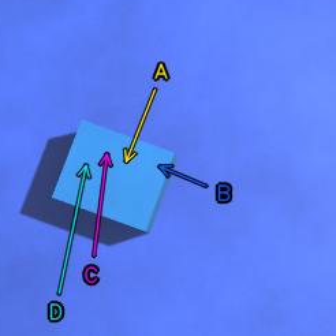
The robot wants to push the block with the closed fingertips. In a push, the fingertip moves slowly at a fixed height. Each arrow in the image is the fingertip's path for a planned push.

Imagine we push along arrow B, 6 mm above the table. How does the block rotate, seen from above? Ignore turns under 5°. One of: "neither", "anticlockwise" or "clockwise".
anticlockwise

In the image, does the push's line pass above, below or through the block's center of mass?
Above it

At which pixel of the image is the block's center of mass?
(116, 177)

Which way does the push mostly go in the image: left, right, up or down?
left

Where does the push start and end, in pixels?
From (206, 186) to (160, 166)
